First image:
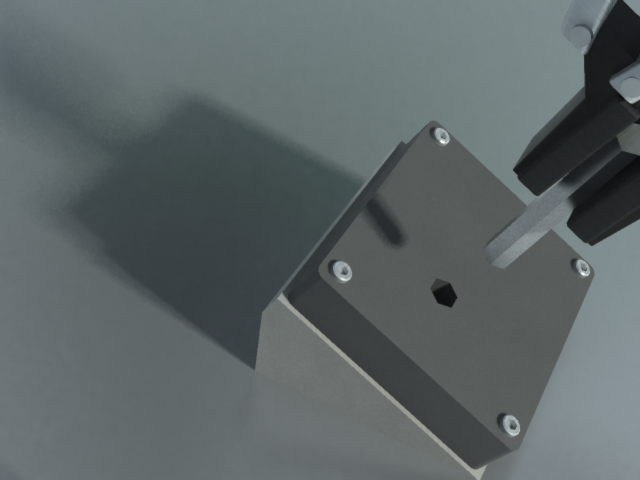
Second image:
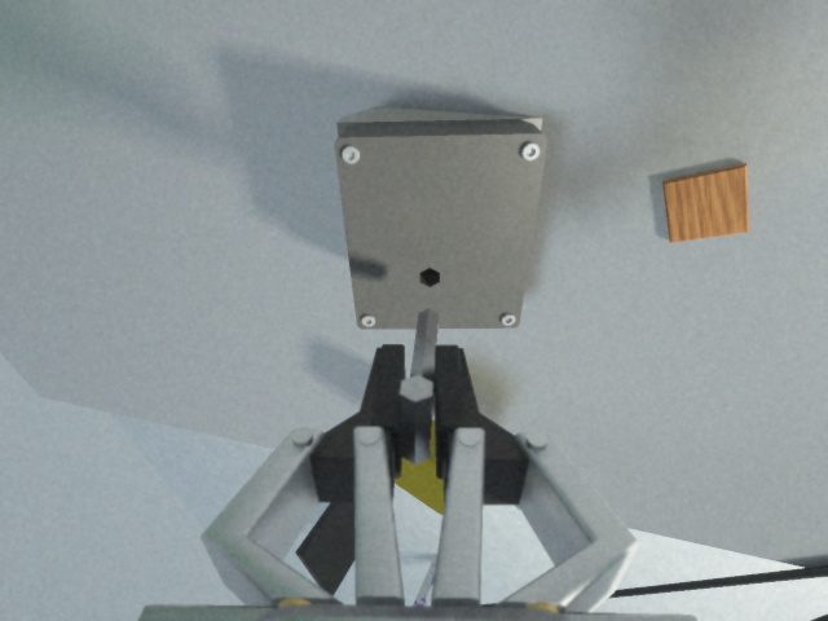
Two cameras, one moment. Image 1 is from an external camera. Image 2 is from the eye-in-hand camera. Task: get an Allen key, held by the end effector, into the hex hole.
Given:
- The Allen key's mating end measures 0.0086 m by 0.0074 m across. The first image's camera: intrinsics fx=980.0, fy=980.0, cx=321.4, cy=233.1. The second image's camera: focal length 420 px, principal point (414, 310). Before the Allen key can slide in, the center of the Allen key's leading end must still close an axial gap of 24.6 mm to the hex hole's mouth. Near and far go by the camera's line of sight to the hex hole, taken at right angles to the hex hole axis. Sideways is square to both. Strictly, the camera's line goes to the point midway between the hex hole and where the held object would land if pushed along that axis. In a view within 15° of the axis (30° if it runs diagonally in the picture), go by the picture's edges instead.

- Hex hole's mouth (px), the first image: (443, 292)
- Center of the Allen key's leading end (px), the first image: (494, 256)
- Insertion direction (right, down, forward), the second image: [0.02, -0.58, 0.82]
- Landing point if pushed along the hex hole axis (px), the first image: (438, 296)
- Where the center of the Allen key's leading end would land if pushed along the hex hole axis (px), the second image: (427, 282)
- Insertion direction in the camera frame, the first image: [-0.51, 0.47, 0.72]
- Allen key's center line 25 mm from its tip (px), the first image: (554, 203)
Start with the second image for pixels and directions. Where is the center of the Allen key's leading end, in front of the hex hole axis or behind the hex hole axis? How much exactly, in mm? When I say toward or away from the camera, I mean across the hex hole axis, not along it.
Behind, 2 mm
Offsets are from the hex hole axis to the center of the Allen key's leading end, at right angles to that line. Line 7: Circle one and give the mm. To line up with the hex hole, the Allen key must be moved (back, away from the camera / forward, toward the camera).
Forward, toward the camera, 2 mm
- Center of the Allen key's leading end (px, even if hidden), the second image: (428, 317)
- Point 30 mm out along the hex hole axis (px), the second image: (431, 321)
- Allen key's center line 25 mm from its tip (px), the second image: (424, 363)
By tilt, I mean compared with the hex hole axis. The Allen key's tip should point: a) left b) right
a
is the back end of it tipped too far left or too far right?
left
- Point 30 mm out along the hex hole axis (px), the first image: (513, 243)
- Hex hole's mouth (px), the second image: (429, 277)
